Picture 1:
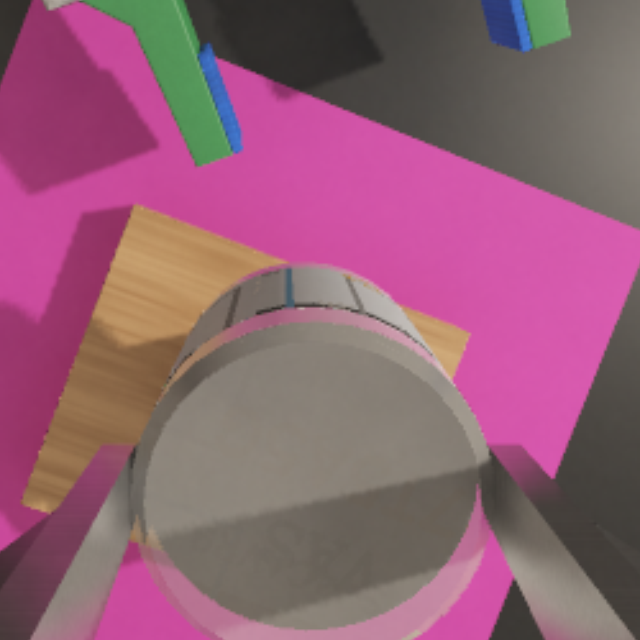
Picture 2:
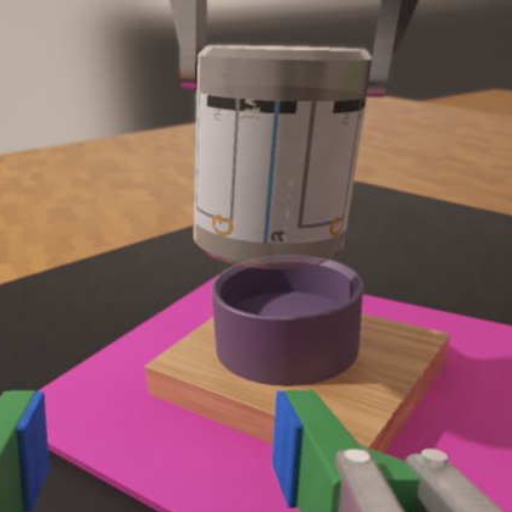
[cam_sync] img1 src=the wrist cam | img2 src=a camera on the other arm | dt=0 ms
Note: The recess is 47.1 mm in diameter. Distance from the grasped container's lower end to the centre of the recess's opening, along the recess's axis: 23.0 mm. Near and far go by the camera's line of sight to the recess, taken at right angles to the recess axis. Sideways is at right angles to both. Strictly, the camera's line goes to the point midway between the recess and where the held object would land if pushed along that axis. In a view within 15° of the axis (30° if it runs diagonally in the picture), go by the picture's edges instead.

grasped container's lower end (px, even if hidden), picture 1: [302, 382]
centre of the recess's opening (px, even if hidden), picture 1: [278, 459]
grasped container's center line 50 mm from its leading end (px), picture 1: [312, 494]
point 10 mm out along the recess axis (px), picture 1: [283, 475]
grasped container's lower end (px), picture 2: [267, 244]
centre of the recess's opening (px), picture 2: [285, 283]
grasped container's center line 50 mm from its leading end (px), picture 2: [283, 63]
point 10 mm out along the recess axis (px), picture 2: [285, 257]
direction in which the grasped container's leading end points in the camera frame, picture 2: [-0.02, 0.88, 0.48]
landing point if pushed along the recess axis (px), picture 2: [268, 311]
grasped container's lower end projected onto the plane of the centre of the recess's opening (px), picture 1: [289, 358]
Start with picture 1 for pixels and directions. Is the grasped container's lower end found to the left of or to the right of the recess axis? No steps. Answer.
right
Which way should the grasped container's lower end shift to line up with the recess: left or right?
left
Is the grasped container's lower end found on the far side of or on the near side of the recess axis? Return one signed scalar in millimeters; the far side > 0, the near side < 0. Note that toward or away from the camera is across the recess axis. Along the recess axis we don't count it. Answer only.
-19.3
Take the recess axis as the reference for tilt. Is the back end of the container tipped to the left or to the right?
left
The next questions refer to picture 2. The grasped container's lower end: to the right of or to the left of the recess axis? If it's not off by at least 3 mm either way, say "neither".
left
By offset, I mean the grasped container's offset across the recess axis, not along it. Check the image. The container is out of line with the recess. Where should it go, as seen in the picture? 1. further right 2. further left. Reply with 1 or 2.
1
